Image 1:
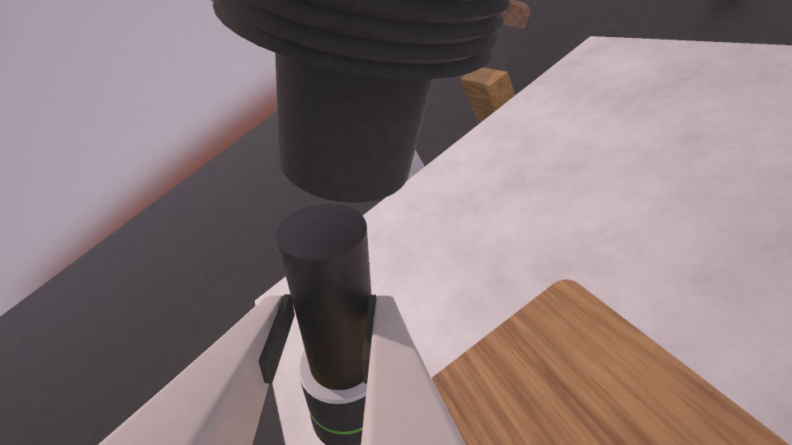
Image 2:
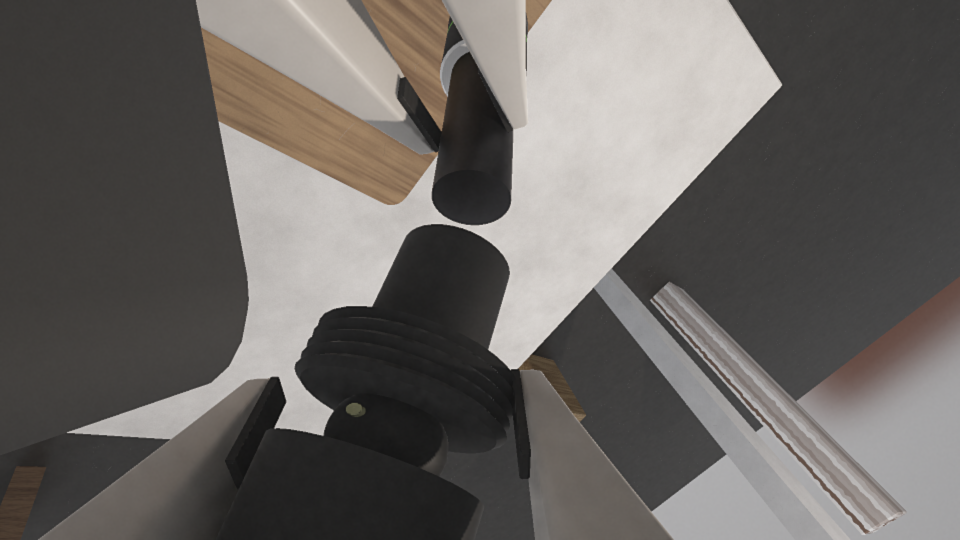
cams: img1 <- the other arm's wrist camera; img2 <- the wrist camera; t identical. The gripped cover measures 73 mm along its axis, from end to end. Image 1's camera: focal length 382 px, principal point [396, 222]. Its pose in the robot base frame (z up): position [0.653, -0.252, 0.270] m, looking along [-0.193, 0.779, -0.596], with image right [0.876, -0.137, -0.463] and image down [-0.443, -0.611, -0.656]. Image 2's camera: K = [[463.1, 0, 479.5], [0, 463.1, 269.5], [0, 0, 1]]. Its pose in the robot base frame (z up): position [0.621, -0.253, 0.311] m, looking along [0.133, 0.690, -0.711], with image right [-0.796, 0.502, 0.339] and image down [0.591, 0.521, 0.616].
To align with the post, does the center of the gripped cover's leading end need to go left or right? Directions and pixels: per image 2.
Right

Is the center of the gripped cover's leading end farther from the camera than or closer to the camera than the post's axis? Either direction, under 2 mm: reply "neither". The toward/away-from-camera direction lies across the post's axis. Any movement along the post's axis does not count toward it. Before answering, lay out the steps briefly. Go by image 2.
Image 2: leading end at [456, 261], post at [471, 199]
Image 1: leading end at [345, 161], post at [322, 229]
Let g be the gap along the axis, d the offset away from image 2's camera, and s the offset to the right in image 2
s ≈ -1.8 mm
In image 2 it looks 12.7 mm out along the axis: 0.73 g + 0.68 d + 0.01 s = 12.7
In image 1 it looks 6.0 mm across the axis (right is positive): 0.67 d - 0.74 s = 6.0
Solving: g = 10.9 mm, d = 7.0 mm
Final answer: Farther

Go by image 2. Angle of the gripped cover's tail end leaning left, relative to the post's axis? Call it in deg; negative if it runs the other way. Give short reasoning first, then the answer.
Leading end at [456, 261]
30 mm back along its center line: [403, 399]
If it were straight, that would be at [439, 406]
The difference has a component of 37.0 px left
At about 5.96 px/mm, that's 37.0 / 5.96 = 6.2 mm
Its tail end leans asin(6.2 / 30) = 12° that way, so its leading end points right
Final answer: 12
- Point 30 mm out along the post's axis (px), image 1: [294, 56]
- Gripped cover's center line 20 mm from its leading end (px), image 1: [358, 45]
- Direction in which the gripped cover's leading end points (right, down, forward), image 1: [-0.18, 0.72, 0.67]
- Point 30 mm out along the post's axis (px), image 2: [458, 330]
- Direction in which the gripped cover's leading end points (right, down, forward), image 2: [0.27, -0.79, 0.56]
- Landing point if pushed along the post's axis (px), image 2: [460, 220]
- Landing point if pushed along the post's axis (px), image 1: [350, 211]

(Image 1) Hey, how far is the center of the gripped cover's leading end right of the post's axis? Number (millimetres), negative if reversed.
5.8

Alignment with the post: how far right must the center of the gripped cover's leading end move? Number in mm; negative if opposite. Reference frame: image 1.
-5.8
